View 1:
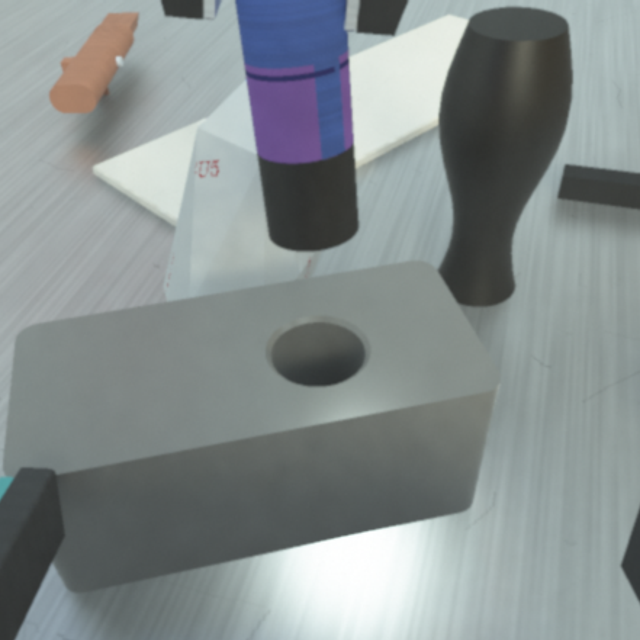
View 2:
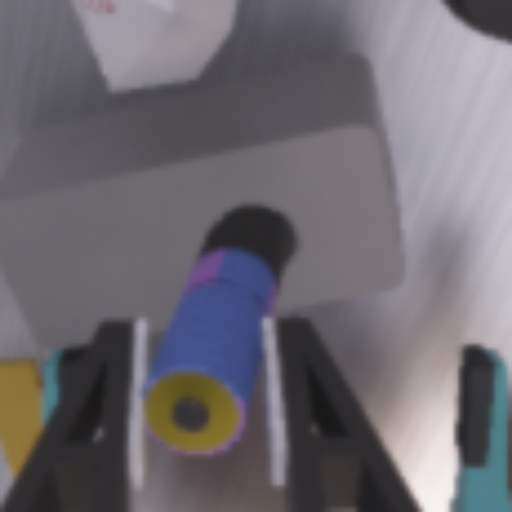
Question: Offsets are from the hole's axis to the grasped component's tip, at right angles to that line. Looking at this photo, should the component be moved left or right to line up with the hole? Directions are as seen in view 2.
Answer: It should be moved right.

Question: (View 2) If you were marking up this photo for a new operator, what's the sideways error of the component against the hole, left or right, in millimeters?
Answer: Left, 1 mm

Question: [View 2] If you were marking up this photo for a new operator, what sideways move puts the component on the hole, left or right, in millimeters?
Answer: Right, 1 mm

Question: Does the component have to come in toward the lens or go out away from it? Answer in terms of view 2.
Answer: out

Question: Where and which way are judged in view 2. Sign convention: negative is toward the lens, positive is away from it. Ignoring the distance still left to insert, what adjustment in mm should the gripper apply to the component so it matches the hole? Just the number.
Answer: 9

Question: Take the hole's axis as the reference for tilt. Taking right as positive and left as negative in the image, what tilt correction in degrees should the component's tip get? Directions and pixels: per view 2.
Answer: -5°

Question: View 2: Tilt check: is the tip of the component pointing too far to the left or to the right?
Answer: right

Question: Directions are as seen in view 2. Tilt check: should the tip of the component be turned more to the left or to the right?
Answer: left

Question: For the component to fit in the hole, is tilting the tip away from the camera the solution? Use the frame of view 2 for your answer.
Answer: No
